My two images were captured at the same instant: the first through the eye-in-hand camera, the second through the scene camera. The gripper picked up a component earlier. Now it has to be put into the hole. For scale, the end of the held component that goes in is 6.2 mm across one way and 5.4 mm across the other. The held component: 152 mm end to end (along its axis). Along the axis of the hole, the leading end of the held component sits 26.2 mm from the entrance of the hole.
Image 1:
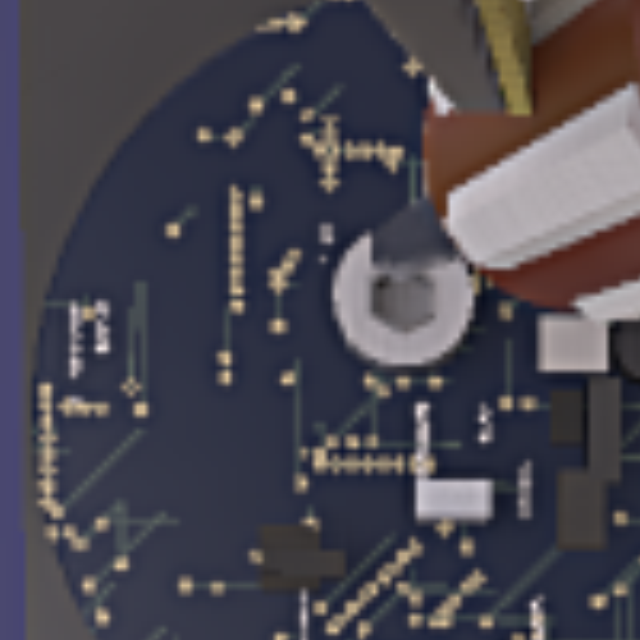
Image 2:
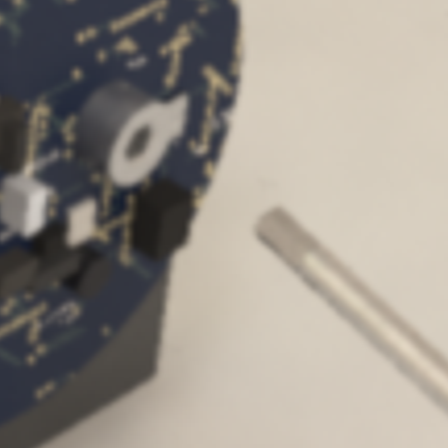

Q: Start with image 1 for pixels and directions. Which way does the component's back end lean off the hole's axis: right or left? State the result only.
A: right
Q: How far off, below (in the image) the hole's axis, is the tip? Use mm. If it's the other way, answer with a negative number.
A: 0.0
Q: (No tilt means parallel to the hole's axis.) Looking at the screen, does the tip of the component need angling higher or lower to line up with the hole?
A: Lower
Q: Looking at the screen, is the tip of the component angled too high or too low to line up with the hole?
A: Too high
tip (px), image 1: (398, 251)
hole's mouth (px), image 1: (403, 295)
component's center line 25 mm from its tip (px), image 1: (440, 228)
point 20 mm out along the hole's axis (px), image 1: (399, 262)
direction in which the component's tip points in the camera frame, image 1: [-0.27, -0.14, 0.95]
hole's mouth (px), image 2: (141, 144)
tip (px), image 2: (267, 220)
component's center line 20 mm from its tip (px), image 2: (356, 302)
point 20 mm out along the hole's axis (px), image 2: (236, 201)
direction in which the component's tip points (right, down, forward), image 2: [-0.58, -0.60, 0.55]
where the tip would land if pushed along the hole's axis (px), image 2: (141, 144)
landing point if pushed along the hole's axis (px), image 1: (403, 295)
